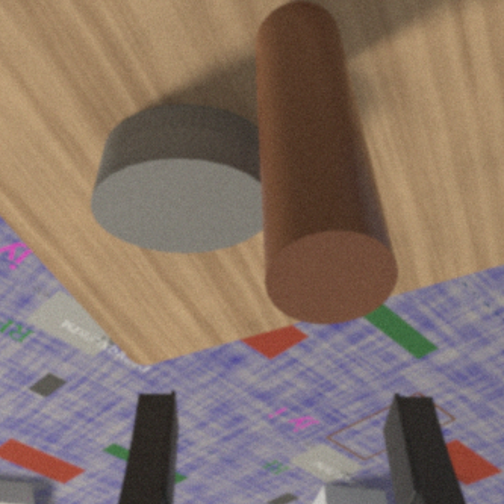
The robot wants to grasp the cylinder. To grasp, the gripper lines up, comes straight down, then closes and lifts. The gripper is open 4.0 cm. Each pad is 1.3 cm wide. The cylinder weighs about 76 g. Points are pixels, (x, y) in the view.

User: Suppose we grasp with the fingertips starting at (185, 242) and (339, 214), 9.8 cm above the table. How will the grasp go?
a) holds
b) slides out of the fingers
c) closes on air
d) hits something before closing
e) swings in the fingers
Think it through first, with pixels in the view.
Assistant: Way in: a finger hits the cylinder at (347, 254).
Answer: d
